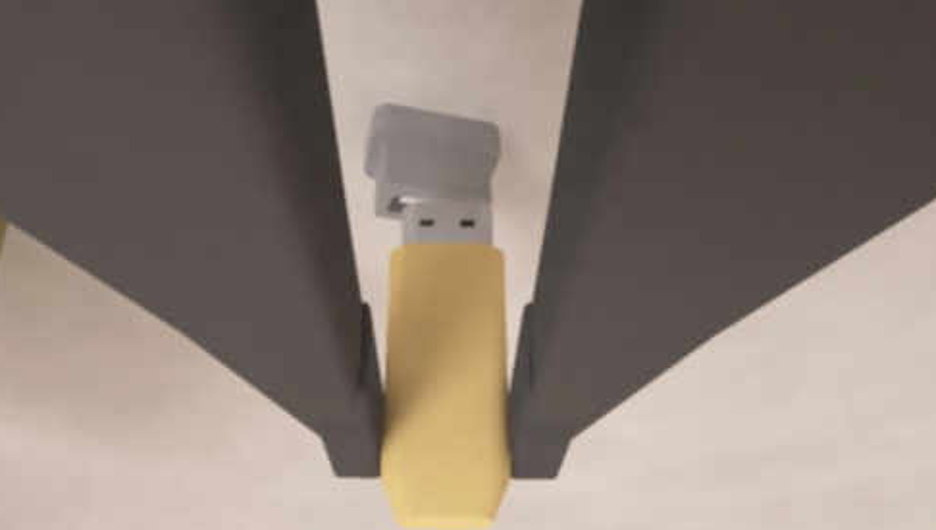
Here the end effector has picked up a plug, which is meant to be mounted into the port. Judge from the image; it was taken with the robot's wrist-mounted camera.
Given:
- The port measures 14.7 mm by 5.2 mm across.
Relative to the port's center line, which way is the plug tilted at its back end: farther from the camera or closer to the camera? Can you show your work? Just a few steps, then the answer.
If it were straight, the plug would be seen about 50° from end-on
It's seen about 53° from end-on
Its back end leans 53 - 50 = 3° farther from the camera, so its tip points closer to the camera
Answer: Farther
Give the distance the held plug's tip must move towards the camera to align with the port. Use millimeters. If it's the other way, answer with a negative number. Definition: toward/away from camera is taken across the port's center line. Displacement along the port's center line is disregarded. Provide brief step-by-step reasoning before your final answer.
Tip at (447, 209), port at (432, 208)
Gap along the axis ≈ 7.5 mm
Pushed straight in, it lands at (446, 172)
Its miss has a component of 35.7 px closer to the camera
Scale that way ≈ 4.15 px/mm
Offset = 35.7 / 4.15 = 8.6 mm
Answer: -8.6
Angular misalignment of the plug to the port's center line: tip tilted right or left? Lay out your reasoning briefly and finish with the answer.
Tip at (447, 209)
50 mm back along its center line: (445, 519)
If it were straight, that would be at (455, 513)
The difference has a component of 10.4 px left
At about 7.63 px/mm, that's 10.4 / 7.63 = 1.4 mm
Its back end leans asin(1.4 / 50) = 2° that way, so its tip points right
Answer: Right
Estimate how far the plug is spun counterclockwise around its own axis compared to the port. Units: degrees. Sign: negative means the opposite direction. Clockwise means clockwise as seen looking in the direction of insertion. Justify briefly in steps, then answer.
Across its tip, its midline runs from (402, 209) to (492, 209)
Matched to the port, that would run from (403, 201) to (490, 216)
So it's rolled about 15° counterclockwise
Answer: 15
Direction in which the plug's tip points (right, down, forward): [0.02, -0.92, 0.39]
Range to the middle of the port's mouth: 14.5 cm
